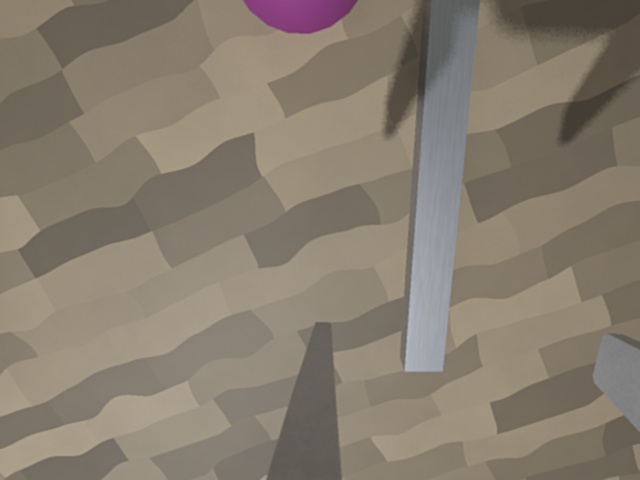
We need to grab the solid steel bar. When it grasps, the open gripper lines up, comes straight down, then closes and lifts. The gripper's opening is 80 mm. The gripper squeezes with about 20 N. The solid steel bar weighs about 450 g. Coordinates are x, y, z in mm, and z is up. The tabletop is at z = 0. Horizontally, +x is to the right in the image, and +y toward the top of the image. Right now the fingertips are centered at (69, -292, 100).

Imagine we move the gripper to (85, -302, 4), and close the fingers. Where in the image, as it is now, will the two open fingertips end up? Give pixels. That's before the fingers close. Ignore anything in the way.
(356, 270) and (499, 276)

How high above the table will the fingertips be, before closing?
4 mm

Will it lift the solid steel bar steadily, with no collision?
Yes

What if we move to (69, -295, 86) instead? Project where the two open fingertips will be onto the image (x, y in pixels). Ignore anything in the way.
(329, 331) and (566, 341)

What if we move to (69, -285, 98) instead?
(329, 321) and (597, 331)

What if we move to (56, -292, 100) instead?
(287, 345) and (554, 356)

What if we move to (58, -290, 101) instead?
(293, 342) and (564, 353)

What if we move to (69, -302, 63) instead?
(328, 319) and (526, 326)

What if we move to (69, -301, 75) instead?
(328, 331) and (543, 340)

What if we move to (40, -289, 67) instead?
(252, 293) and (459, 301)
